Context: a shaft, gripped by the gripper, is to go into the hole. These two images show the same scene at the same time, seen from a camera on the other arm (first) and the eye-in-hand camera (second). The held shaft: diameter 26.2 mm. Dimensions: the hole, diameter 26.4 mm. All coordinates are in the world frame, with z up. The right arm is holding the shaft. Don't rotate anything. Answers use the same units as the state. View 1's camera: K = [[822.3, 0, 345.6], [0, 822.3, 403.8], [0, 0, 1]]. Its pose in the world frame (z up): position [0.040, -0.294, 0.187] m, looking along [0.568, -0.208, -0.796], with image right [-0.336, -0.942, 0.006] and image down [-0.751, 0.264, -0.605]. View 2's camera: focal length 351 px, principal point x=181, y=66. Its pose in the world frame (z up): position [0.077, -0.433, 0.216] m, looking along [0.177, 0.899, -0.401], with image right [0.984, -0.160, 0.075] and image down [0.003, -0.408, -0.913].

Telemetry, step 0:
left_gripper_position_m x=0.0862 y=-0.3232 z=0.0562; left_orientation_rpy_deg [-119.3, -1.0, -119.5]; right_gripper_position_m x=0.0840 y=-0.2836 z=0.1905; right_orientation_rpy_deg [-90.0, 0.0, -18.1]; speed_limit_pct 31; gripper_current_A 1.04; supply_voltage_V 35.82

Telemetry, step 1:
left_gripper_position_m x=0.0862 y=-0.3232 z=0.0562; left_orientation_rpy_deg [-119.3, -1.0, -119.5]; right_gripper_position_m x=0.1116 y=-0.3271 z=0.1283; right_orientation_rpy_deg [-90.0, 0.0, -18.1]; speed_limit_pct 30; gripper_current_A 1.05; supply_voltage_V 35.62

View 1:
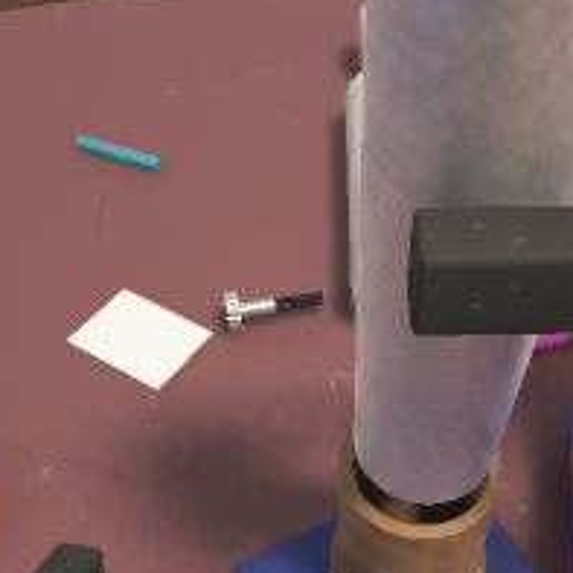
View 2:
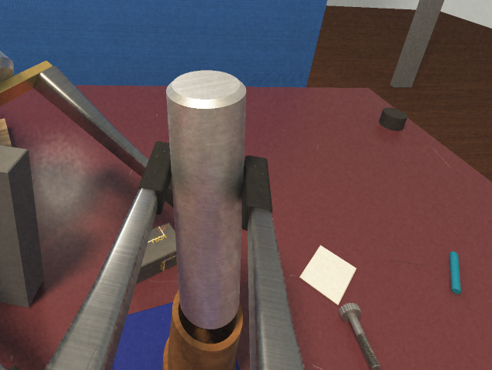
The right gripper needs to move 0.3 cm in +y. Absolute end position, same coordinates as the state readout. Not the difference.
x=0.1116 y=-0.3241 z=0.1283
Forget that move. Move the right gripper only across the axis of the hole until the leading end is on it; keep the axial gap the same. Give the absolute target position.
x=0.1116 y=-0.3271 z=0.1283
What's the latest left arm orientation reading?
[-119.3, -1.0, -119.5]
